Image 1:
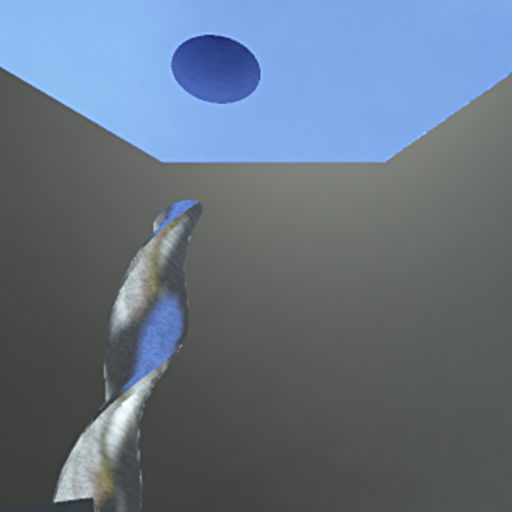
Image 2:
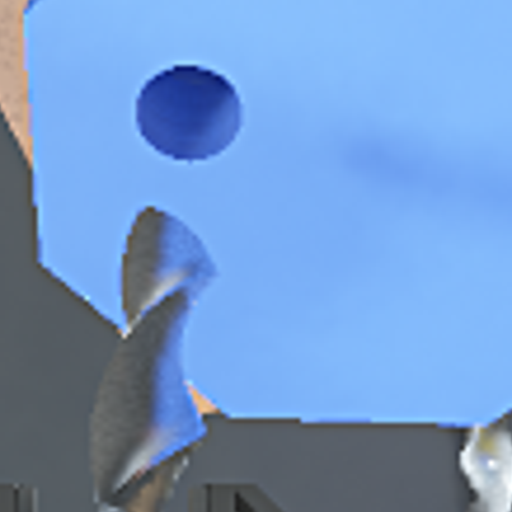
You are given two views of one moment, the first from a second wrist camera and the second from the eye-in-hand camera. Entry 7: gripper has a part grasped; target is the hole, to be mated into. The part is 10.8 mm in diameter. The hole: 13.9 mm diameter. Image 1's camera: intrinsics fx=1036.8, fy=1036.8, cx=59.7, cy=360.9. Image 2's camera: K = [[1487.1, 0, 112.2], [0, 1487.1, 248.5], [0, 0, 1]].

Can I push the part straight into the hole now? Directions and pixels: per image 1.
Yes. It's lined up and straight, so guide it straight in.
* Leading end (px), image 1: (177, 218)
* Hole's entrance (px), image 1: (215, 70)
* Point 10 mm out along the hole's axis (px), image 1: (201, 117)
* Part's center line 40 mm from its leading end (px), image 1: (105, 473)
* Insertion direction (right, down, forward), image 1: [0.28, -0.84, 0.47]
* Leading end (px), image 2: (173, 239)
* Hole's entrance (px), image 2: (188, 114)
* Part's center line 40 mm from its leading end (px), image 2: (141, 473)
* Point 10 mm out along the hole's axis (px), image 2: (184, 151)
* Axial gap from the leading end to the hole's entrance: 29.3 mm
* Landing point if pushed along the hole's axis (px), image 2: (187, 118)
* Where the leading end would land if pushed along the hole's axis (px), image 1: (220, 71)
